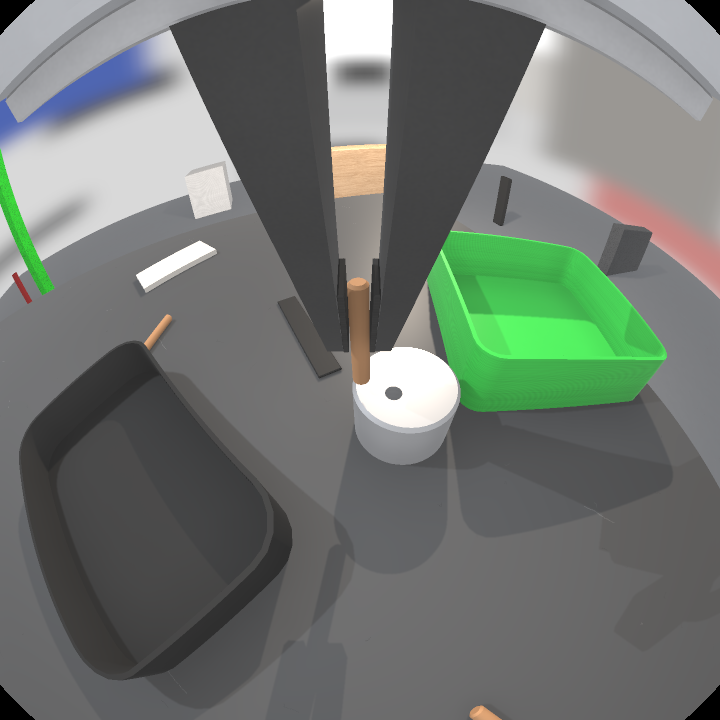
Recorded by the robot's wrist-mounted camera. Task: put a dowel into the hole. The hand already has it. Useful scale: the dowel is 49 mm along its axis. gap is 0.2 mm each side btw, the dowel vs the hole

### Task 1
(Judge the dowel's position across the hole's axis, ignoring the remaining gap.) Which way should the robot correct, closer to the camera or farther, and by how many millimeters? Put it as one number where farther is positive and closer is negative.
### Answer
-2 mm
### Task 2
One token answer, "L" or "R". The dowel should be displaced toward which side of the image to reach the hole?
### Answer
R
